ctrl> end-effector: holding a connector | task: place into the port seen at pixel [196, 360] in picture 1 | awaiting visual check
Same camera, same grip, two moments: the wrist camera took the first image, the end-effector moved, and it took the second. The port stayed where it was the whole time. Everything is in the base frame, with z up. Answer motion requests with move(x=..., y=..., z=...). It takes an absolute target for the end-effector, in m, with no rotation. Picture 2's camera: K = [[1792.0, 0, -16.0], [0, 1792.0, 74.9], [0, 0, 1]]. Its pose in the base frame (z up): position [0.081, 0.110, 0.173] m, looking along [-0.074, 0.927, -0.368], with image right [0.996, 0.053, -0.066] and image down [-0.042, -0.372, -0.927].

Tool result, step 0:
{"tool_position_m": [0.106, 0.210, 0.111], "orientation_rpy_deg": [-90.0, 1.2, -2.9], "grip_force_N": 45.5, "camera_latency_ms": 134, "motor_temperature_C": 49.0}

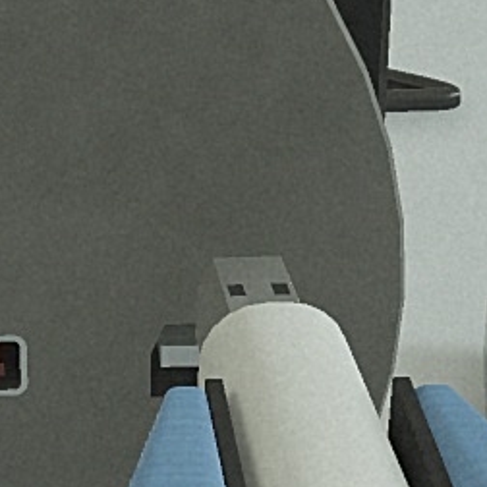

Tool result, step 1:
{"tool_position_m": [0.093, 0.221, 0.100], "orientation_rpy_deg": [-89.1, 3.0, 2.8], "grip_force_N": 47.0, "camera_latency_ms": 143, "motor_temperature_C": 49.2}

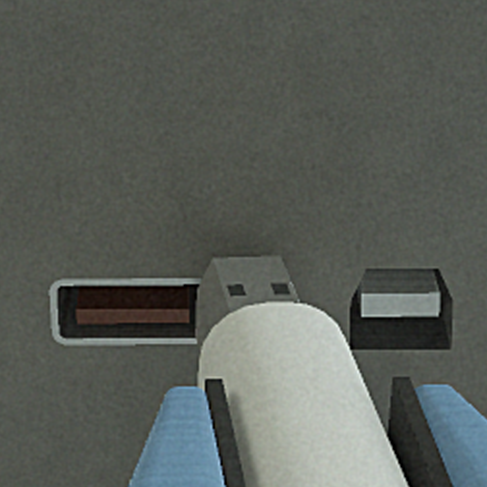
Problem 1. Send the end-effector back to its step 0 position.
move(x=0.106, y=0.210, z=0.111)
